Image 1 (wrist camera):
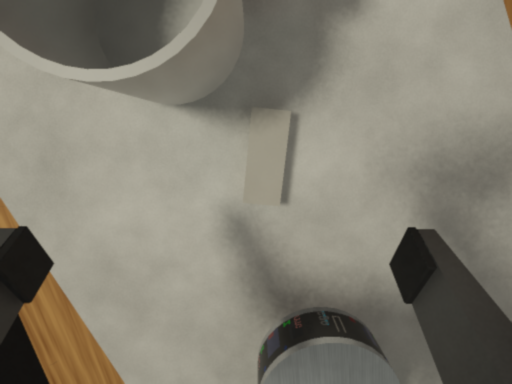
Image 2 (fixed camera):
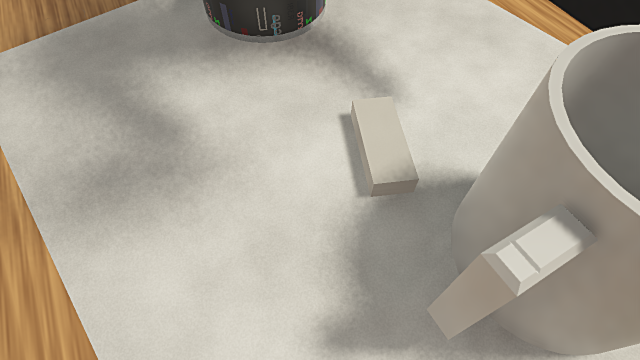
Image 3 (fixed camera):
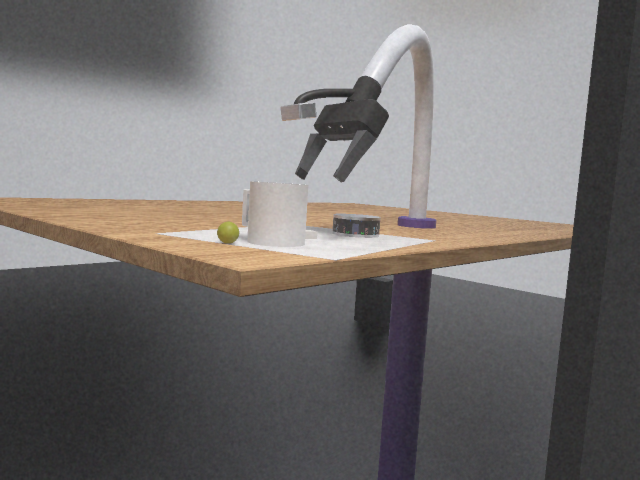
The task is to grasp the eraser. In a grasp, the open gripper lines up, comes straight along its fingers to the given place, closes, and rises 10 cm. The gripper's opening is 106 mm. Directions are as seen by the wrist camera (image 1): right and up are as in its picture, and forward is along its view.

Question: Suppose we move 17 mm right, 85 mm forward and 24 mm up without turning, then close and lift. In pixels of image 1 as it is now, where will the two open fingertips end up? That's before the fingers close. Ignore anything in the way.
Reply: (175, 177) and (358, 178)

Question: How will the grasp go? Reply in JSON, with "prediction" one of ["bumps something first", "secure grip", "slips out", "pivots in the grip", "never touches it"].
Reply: {"prediction": "secure grip"}

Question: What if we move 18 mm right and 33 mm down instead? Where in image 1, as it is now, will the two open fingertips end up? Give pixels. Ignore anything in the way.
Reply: (103, 356) and (457, 356)

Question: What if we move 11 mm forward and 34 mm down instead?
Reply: (65, 342) and (382, 342)

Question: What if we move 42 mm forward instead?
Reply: (110, 228) and (352, 228)

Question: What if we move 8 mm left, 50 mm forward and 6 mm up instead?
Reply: (100, 213) and (329, 214)

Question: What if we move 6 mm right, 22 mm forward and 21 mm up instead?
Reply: (99, 178) and (384, 179)

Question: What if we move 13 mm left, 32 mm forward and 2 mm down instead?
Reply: (67, 236) and (328, 236)

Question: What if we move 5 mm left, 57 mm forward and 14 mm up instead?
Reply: (115, 195) and (332, 196)
